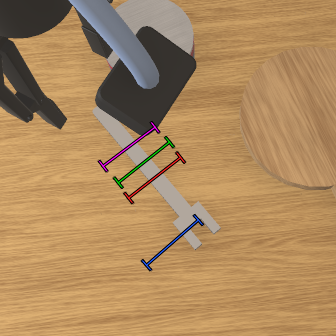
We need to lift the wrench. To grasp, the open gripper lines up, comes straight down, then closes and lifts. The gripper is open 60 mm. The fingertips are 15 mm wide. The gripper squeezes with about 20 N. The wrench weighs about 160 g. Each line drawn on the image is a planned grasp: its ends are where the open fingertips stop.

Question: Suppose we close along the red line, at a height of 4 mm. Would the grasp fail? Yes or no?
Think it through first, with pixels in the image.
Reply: Open fingertips: [128, 198] and [180, 157]
Way in: clear.
The fingers overlap it by 4 mm from their tips.
Width at the pads: 12 mm
Once gripped, the pads press on it head-on.
Weight: about 160 g
Center of mass: [156, 177], 1 mm horizontally from the middle of where it's gripped
The pads can hold that.
Answer: No
